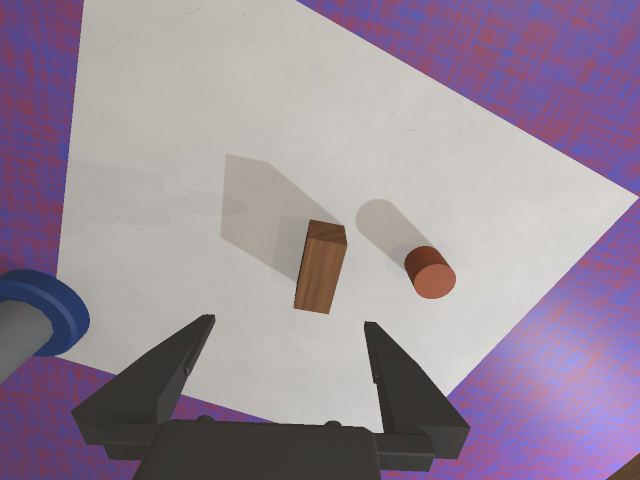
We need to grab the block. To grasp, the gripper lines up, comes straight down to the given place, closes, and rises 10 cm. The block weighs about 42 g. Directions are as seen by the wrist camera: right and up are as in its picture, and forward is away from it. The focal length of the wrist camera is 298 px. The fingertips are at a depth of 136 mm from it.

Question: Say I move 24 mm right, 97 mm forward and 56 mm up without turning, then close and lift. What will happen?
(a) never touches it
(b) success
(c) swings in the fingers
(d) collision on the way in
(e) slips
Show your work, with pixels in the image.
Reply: Open fingertips: [289, 214] and [375, 218]
Their height above the table: 12 mm
Way in: clear.
Between the pads: nothing. They close 6 mm to the side of it.
Answer: a
